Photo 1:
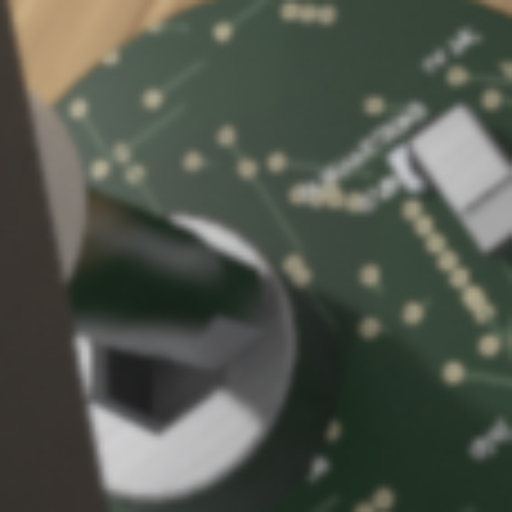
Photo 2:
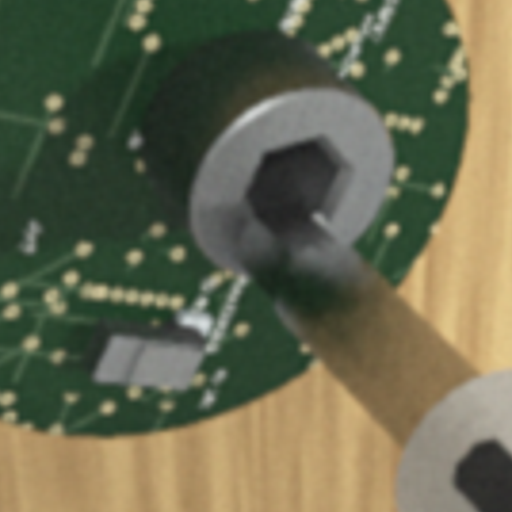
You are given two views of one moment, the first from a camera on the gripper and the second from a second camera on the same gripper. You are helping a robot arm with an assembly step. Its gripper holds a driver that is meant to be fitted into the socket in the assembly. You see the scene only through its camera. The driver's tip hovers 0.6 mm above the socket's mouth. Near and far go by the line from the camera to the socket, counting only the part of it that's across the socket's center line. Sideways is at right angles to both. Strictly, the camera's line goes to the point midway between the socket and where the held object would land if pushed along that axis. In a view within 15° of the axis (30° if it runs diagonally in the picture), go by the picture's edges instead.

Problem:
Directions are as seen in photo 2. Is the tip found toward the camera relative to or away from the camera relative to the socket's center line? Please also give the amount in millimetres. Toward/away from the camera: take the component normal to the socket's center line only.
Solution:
3 mm away
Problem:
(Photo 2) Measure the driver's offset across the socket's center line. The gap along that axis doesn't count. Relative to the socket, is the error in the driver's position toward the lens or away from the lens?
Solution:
Away from the lens
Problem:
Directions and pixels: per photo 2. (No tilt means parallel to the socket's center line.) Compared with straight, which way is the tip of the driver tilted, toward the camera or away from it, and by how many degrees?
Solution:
Away from the camera, 7°
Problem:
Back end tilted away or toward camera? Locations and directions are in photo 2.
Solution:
toward
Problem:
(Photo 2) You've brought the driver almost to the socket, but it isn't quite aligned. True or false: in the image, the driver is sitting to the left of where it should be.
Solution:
True
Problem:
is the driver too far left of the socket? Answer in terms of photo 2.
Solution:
yes
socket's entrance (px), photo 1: [156, 352]
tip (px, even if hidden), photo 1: [214, 306]
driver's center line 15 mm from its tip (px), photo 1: [132, 278]
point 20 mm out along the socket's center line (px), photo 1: [54, 279]
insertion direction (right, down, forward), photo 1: [0.30, 0.47, 0.83]
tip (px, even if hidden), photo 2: [275, 240]
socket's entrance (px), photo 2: [296, 189]
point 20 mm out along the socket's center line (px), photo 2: [398, 307]
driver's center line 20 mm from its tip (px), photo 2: [370, 338]
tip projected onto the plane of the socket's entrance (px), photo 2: [272, 237]
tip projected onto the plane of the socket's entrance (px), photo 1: [217, 308]
